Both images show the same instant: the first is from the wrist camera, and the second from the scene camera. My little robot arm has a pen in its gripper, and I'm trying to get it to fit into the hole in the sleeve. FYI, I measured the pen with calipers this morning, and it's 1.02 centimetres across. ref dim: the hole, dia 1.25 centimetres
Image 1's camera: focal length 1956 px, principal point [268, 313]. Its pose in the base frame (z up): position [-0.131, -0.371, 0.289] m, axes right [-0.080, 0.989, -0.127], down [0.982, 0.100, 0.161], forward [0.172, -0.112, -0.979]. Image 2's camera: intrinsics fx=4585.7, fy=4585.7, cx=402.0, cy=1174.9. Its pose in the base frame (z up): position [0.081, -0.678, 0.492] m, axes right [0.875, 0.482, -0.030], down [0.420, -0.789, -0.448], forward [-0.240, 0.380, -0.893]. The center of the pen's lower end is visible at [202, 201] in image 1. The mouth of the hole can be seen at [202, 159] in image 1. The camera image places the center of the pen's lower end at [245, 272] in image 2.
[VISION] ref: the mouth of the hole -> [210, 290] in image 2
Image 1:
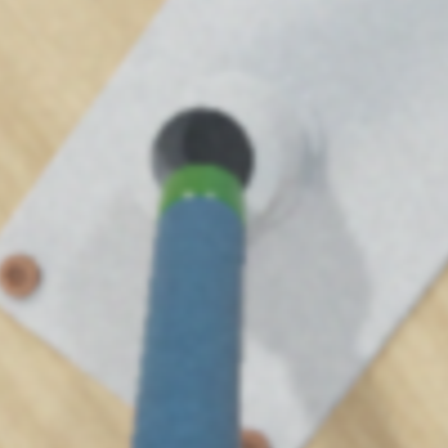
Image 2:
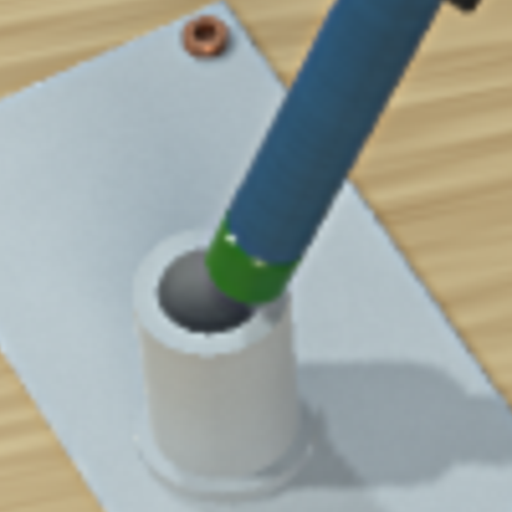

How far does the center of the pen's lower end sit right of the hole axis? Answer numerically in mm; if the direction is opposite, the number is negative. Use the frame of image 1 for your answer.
1

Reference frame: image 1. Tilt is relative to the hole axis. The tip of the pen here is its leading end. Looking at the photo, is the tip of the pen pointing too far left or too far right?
It's pointing too far left.

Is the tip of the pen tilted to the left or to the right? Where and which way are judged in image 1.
The tip is tilted to the left.

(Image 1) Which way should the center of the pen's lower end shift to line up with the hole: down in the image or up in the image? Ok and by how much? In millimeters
Up, 4 mm

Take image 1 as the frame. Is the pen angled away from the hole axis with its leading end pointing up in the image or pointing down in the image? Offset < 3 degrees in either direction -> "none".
Up

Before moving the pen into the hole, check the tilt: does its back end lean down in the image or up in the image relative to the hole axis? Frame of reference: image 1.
Down
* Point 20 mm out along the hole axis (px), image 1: [172, 175]
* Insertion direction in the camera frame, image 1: [0.13, -0.16, 0.98]
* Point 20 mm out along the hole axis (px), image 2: [198, 179]
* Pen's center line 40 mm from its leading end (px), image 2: [357, 60]
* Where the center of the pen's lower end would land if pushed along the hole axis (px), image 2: [247, 297]
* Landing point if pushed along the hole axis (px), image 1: [208, 197]
